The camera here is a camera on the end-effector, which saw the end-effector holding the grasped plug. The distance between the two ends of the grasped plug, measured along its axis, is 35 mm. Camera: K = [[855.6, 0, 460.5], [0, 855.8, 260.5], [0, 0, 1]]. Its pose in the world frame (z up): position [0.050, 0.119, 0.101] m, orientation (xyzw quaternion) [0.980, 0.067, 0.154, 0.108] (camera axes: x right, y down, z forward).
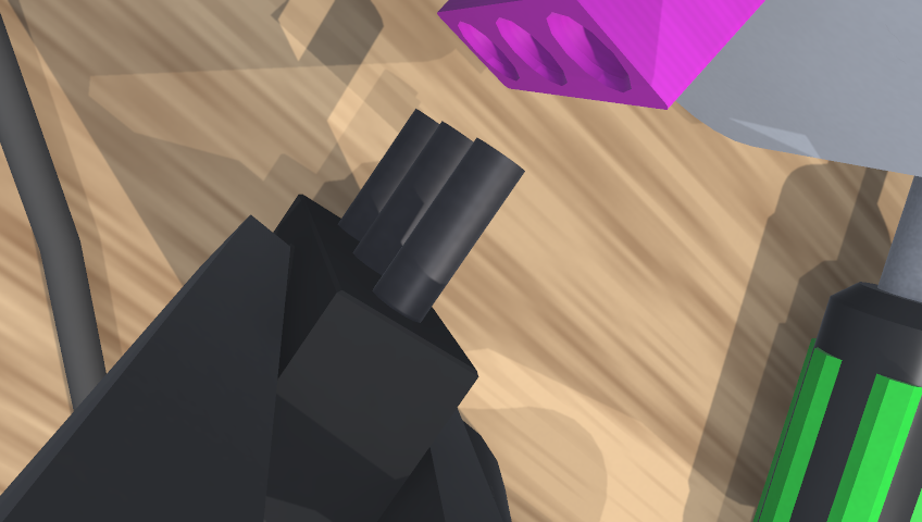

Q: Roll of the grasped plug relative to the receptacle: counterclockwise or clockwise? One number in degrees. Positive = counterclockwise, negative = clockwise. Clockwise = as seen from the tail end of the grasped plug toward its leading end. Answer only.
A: +1
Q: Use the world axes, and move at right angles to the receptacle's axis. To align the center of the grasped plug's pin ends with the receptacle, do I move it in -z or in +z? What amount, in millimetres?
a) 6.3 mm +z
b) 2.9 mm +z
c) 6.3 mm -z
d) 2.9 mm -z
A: b
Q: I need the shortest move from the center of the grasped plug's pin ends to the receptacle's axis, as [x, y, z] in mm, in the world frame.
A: [-1.1, 0.7, 2.9]
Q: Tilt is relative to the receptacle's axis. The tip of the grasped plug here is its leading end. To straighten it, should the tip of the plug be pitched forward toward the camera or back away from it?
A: The tip should be pitched back away from the camera.
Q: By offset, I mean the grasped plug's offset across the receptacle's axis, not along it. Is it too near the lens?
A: No
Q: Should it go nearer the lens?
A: Yes
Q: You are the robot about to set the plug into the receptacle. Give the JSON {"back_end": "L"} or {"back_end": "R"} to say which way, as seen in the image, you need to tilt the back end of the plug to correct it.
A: {"back_end": "L"}
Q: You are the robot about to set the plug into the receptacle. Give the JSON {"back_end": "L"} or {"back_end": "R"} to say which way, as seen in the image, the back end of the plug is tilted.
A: {"back_end": "R"}
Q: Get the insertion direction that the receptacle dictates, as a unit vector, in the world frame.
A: [0.57, 0.82, 0.00]
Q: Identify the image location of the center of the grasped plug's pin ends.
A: (462, 135)
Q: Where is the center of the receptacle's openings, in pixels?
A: (531, 52)
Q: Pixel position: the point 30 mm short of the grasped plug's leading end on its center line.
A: (284, 397)
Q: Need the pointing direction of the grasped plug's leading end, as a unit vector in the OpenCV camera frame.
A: [0.57, -0.82, -0.08]
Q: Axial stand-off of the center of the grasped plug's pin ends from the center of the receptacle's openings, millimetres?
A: 9.2 mm
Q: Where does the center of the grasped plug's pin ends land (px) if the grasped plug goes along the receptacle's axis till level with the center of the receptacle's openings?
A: (529, 62)
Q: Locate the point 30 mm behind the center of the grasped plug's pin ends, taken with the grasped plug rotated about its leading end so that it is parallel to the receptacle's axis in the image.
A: (244, 377)
